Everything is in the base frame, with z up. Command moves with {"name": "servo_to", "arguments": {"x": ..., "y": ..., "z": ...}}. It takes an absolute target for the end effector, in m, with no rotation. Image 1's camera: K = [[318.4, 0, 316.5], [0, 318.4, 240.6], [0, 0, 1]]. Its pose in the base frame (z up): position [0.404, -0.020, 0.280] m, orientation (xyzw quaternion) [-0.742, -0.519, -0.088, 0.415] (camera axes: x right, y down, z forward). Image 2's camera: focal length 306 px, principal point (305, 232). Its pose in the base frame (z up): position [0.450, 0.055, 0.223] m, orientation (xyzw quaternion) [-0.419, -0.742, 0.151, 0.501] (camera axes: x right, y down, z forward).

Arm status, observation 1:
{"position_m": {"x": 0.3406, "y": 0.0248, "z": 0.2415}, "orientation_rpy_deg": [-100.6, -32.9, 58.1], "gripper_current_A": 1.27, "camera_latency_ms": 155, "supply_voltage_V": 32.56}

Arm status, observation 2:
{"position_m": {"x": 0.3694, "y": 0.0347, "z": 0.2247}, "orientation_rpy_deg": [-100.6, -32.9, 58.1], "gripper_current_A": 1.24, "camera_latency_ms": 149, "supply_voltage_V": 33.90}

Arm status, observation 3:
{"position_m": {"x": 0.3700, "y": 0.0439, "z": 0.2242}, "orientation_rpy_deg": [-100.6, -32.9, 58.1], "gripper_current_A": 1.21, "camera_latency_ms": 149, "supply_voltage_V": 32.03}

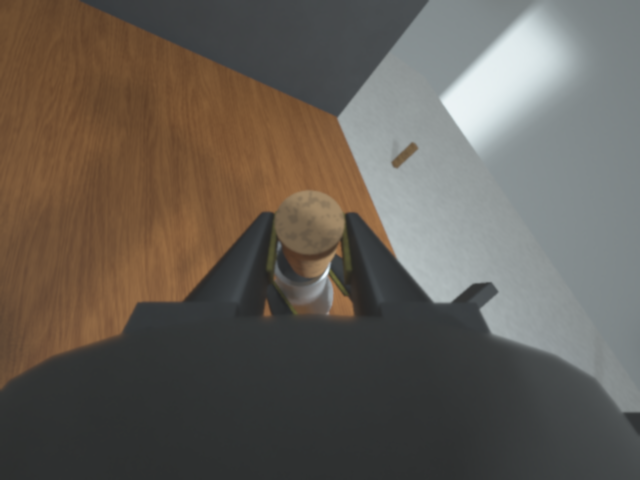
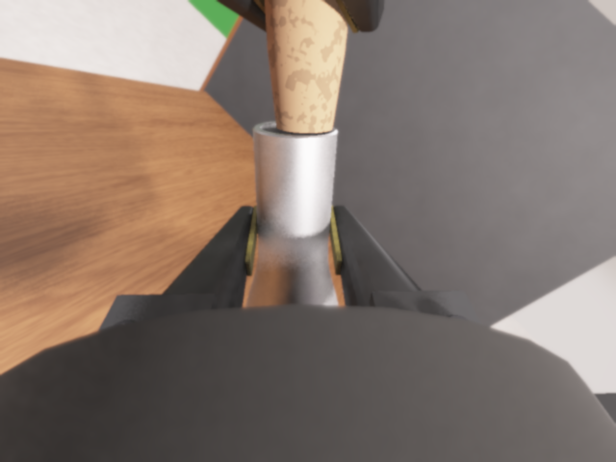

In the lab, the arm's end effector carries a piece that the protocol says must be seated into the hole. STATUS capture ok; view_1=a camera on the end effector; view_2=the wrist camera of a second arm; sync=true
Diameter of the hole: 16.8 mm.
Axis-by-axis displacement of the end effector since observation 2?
{"x": 0.0006, "y": 0.0092, "z": -0.0005}
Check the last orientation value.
[-100.6, -32.9, 58.1]
